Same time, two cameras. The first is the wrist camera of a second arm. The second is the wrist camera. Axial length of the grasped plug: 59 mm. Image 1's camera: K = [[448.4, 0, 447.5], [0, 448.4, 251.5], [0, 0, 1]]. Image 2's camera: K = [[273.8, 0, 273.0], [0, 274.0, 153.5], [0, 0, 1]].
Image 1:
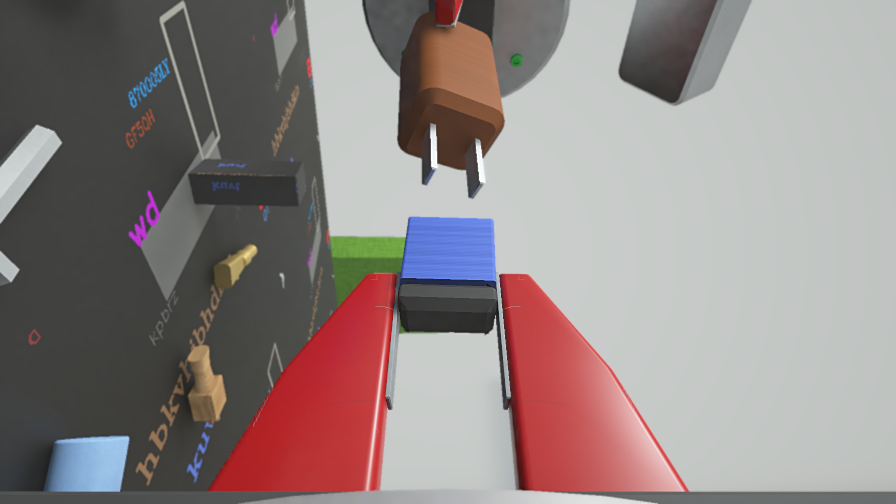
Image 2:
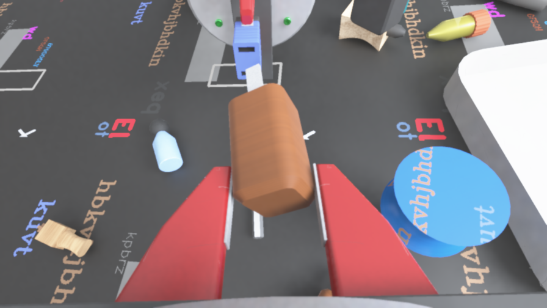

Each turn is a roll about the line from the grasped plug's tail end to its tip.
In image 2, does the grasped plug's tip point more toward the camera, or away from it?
away
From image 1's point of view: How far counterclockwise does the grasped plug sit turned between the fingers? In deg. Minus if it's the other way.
-24.1
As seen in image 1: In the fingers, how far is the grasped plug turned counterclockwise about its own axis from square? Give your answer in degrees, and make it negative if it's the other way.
-24.1
